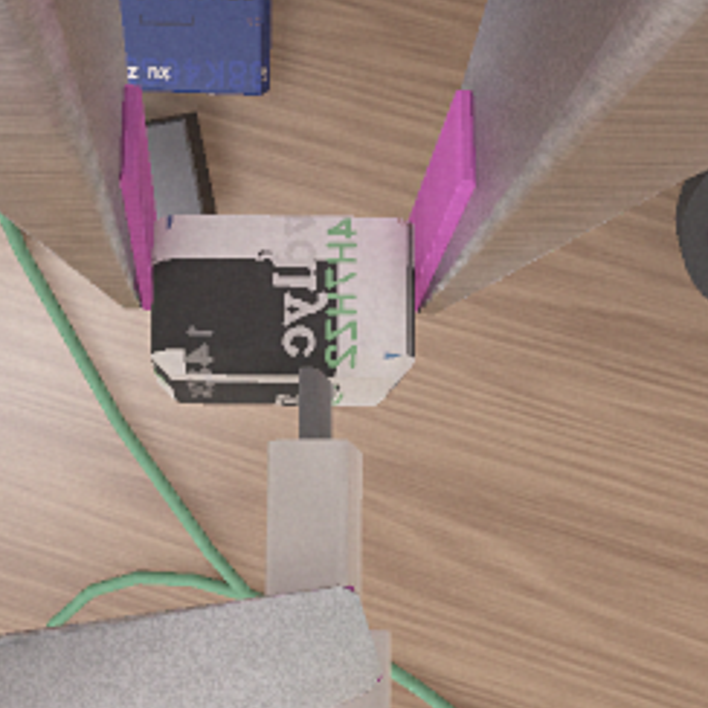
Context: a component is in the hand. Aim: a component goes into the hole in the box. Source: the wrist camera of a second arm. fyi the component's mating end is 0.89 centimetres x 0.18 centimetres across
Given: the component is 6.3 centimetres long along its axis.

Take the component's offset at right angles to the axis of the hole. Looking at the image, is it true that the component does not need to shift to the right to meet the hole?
No
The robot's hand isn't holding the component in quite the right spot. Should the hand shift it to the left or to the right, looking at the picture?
It should shift it to the right.
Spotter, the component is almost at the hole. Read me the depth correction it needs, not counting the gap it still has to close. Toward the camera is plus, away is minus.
-9.2 mm
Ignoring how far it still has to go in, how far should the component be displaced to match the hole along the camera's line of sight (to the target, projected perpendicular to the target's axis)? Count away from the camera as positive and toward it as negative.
+9.2 mm
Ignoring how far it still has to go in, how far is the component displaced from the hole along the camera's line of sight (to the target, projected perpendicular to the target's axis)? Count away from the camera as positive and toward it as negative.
-9.2 mm
